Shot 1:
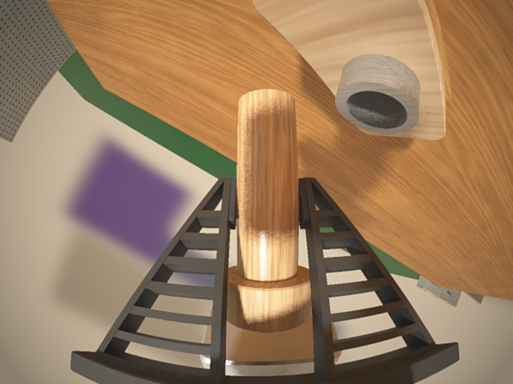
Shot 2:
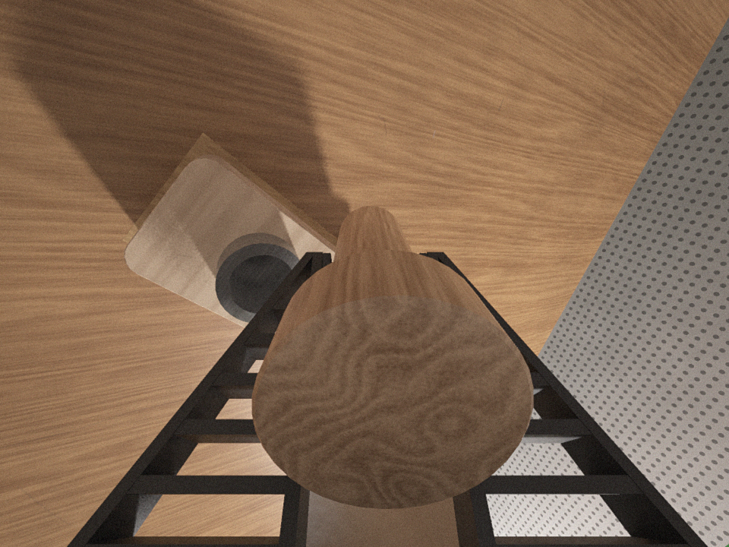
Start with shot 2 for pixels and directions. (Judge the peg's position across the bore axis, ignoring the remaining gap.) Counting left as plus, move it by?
33 mm
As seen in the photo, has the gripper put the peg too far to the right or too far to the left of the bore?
It has put it too far to the right.
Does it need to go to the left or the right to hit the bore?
left
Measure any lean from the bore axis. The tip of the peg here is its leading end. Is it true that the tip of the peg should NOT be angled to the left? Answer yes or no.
no
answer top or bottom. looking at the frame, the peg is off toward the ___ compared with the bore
top
